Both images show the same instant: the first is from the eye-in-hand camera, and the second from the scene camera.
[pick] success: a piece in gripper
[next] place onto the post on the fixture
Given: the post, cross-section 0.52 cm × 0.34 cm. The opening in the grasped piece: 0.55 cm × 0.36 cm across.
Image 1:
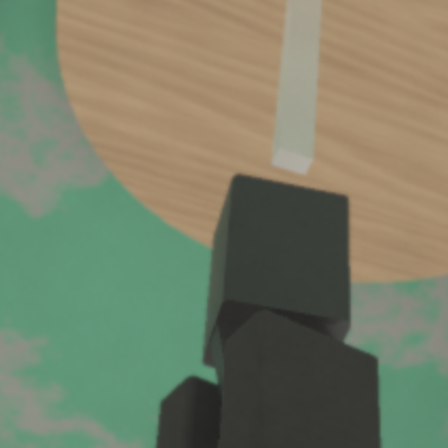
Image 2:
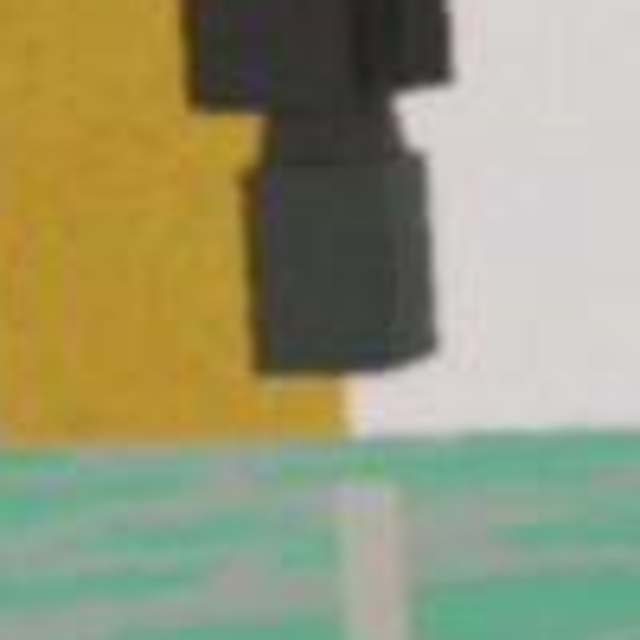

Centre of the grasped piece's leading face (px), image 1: [279, 217]
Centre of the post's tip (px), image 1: [292, 161]
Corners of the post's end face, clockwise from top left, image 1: [279, 148], [313, 159], [304, 175], [271, 164]
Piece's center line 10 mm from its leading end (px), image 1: [277, 273]
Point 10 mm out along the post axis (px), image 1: [289, 209]
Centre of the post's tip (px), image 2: [365, 485]
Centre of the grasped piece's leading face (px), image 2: [346, 366]
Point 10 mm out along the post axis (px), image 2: [358, 388]
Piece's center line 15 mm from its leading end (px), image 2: [337, 221]
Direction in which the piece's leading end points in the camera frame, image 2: [0.08, 0.96, 0.26]
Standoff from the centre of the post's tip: 12 mm
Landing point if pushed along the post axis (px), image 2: [355, 485]
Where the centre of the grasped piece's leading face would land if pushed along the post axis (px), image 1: [284, 158]
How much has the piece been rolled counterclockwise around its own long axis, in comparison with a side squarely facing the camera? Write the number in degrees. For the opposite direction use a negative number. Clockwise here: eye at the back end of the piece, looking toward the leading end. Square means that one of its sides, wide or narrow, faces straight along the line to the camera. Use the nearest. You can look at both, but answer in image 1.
-13
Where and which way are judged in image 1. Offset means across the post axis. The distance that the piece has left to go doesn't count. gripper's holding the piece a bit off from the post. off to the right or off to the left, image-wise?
to the left
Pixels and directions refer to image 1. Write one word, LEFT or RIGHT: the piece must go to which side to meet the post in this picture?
RIGHT
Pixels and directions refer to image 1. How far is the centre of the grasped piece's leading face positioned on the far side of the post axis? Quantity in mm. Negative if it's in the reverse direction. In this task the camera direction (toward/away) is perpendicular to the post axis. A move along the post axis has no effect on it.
0
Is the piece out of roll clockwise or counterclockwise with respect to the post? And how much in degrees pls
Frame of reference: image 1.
6° counterclockwise
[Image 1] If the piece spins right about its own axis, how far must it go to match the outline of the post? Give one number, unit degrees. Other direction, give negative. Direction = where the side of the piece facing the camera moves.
6
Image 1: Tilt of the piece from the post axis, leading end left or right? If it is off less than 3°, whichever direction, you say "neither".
neither
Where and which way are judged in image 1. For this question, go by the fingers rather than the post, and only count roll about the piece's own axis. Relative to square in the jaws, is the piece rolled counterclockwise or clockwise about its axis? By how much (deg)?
19° counterclockwise
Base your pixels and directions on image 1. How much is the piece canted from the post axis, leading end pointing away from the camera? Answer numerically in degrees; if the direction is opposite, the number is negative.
-3
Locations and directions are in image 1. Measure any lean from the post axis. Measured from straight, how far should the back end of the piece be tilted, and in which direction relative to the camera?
3°, toward the camera
